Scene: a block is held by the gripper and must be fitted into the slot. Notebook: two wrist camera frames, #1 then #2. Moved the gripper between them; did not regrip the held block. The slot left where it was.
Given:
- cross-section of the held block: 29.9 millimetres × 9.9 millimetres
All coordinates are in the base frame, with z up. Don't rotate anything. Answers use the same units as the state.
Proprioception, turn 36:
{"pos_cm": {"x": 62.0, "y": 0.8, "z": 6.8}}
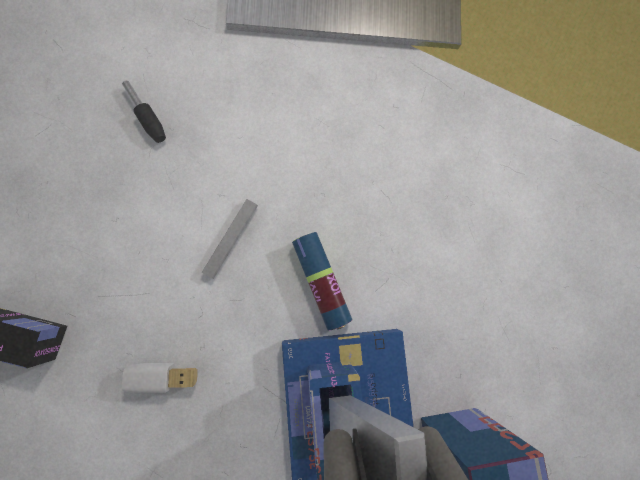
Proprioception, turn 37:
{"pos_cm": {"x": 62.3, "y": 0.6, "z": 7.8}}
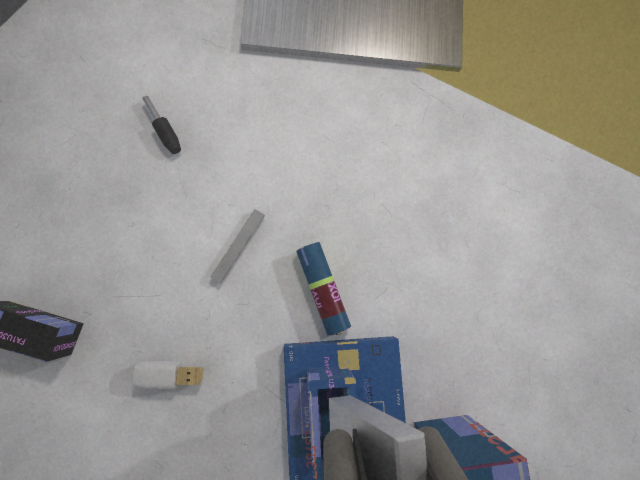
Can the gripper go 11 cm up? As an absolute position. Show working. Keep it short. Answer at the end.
Now at {"x": 62.3, "y": 0.6, "z": 7.8}
Move by {"x": 0.0, "y": 0.0, "z": 11.0}
x: 62.3 + 0.0 = 62.3
y: 0.6 + 0.0 = 0.6
z: 7.8 + 11.0 = 18.8
=> {"x": 62.3, "y": 0.6, "z": 18.8}

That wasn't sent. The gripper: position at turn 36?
{"x": 62.0, "y": 0.8, "z": 6.8}
